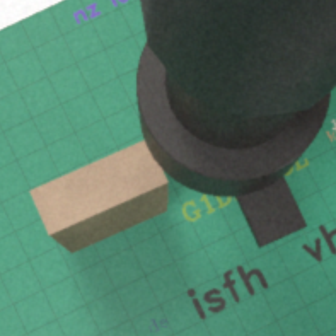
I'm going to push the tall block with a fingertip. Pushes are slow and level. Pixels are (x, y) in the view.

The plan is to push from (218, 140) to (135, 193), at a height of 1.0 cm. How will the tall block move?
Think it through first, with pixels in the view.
In the view, it goes mostly left.
The center of mass is at (106, 202). Projected to the push's height, it's at (110, 211).
The push's line passes through the center of mass.
Pushing left, through the center of mass, slides it with almost no turn.
Answer: It slides along with almost no turn.
